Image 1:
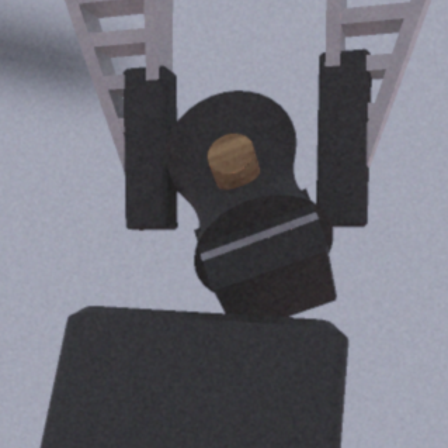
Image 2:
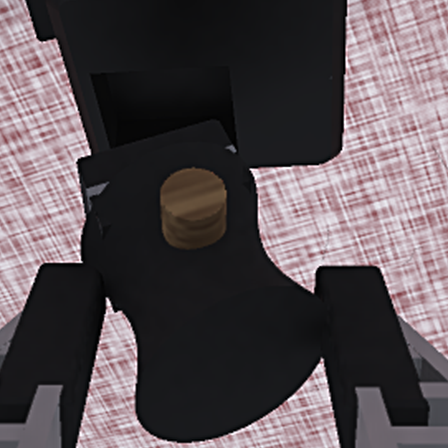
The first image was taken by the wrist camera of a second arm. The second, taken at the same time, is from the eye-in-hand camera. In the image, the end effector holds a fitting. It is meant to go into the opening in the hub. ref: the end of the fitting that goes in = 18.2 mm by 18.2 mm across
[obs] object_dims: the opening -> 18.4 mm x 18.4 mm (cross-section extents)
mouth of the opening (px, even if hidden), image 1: [261, 374]
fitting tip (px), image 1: [278, 295]
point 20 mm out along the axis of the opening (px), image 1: [274, 260]
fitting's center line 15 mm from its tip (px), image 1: [252, 218]
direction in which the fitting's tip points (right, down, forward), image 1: [0.24, 0.89, -0.40]
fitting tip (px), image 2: [150, 183]
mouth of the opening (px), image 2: [167, 116]
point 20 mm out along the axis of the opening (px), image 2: [161, 236]
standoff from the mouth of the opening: 12.8 mm
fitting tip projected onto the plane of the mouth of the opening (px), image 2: [155, 109]
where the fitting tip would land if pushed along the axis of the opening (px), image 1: [270, 372]
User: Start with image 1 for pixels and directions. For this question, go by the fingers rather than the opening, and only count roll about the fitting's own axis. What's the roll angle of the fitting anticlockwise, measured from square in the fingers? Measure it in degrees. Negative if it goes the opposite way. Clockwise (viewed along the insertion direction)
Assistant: 0
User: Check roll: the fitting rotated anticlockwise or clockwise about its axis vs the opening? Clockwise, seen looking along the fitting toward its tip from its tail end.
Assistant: clockwise
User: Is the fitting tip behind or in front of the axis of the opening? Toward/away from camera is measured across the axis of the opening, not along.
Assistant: in front
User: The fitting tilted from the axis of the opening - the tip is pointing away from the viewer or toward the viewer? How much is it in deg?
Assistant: 3° toward
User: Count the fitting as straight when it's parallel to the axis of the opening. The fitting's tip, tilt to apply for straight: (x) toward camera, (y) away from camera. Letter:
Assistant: y
